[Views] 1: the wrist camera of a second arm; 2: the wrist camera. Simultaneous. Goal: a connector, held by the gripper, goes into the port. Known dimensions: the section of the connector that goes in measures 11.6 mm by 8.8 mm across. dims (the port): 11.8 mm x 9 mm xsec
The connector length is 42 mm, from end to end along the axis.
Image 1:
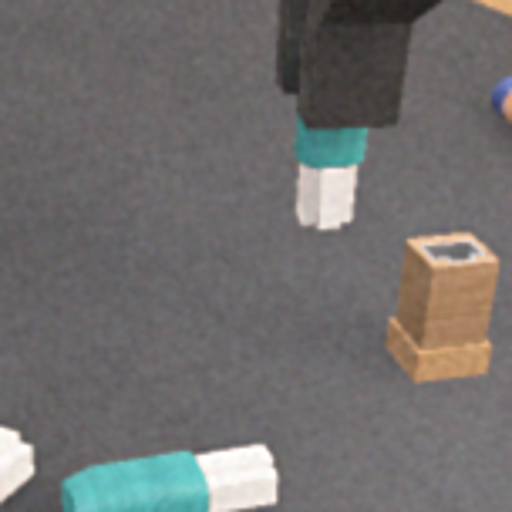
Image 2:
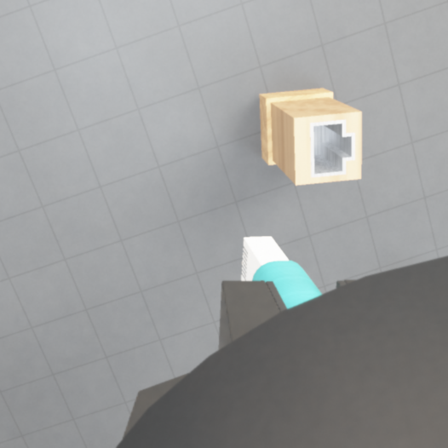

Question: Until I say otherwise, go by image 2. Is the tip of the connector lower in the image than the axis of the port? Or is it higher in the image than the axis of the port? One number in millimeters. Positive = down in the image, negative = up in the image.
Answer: 26.7
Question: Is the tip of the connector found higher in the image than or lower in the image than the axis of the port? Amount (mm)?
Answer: Lower, 26.7 mm
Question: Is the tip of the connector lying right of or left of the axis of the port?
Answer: Left
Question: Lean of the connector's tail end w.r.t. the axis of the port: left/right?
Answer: Right
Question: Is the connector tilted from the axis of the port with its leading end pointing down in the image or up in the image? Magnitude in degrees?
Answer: Up, 1°
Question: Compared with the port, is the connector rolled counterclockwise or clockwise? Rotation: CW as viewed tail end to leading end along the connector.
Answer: Clockwise
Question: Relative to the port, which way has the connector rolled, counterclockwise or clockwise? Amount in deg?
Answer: Clockwise, 6°
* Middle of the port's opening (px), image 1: (452, 250)
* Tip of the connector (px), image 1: (323, 217)
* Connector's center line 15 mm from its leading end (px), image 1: (328, 158)
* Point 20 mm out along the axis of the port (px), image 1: (465, 166)
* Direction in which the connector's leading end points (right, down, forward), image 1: [-0.01, 0.74, 0.67]
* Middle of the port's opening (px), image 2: (328, 148)
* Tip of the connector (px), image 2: (255, 258)
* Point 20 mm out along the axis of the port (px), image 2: (364, 174)
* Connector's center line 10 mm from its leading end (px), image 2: (268, 279)
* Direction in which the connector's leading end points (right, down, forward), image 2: [-0.10, -0.26, 0.96]
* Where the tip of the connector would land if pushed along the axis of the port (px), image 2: (253, 254)
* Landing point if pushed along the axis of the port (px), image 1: (322, 226)
